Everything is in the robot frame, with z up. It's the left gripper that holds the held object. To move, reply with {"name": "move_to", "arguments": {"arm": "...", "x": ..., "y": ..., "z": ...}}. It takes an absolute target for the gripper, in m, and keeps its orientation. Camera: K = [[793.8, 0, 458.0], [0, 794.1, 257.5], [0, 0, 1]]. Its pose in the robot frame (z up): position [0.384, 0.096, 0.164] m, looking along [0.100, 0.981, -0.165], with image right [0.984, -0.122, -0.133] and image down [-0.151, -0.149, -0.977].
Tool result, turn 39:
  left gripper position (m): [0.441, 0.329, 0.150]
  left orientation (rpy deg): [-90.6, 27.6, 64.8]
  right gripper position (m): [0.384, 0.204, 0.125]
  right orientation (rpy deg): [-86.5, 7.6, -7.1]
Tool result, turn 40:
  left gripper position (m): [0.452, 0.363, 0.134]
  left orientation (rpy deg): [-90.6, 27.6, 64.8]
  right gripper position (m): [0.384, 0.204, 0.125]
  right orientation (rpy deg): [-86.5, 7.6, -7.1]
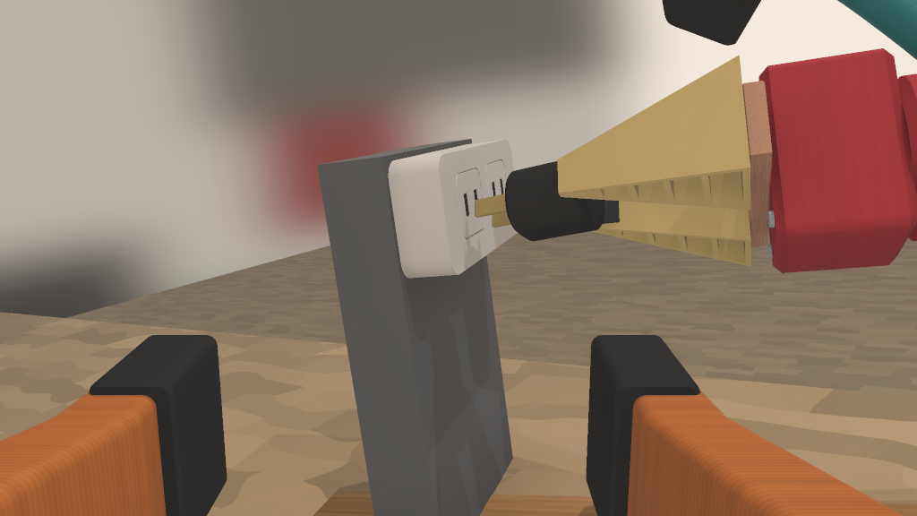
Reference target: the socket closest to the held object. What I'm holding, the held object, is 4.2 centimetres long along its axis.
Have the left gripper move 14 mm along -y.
{"name": "move_to", "arguments": {"arm": "left", "x": 0.452, "y": 0.349, "z": 0.134}}
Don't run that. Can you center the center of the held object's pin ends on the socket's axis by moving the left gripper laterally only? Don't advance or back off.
{"name": "move_to", "arguments": {"arm": "left", "x": 0.454, "y": 0.368, "z": 0.138}}
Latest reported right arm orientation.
[-86.5, 7.6, -7.1]
